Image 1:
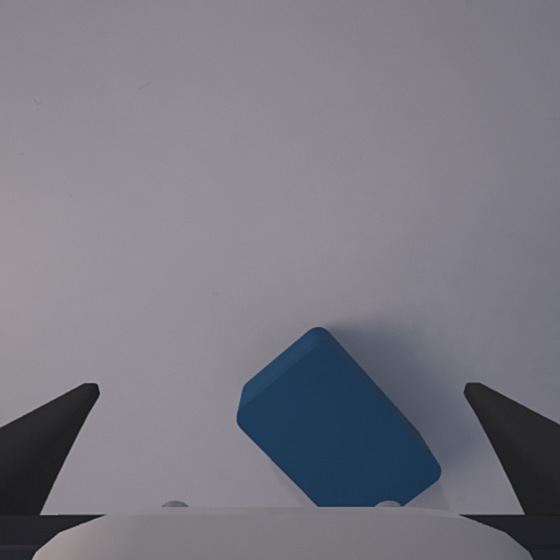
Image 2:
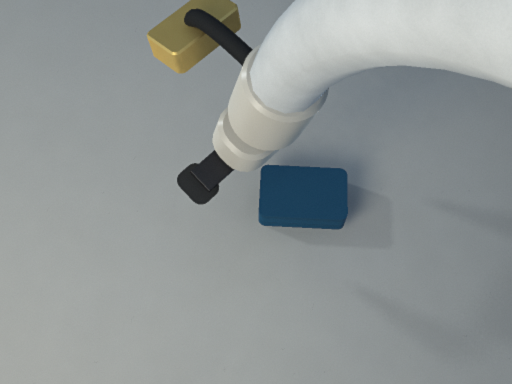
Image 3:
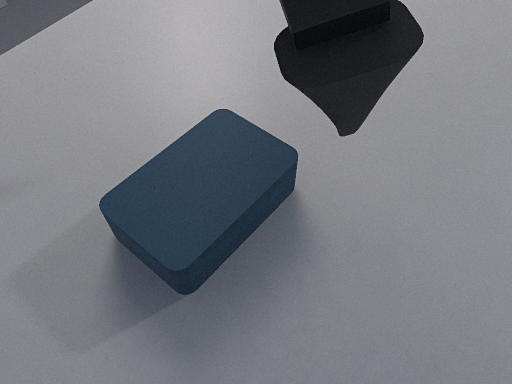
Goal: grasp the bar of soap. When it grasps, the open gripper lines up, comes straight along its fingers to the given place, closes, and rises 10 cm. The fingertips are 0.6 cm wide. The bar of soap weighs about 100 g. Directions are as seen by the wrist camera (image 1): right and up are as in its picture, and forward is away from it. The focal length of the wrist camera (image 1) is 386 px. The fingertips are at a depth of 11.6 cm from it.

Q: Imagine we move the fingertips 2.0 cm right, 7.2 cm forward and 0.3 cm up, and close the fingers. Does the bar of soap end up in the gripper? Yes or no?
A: No

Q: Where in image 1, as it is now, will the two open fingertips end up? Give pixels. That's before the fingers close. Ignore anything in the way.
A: [210, 341] and [436, 341]

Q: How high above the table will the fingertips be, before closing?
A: 0.8 cm

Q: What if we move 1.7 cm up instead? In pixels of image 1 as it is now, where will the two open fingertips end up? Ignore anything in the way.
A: [99, 332] and [464, 331]

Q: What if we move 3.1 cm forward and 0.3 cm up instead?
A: [137, 357] and [425, 357]

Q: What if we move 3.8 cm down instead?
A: [99, 514] and [464, 514]
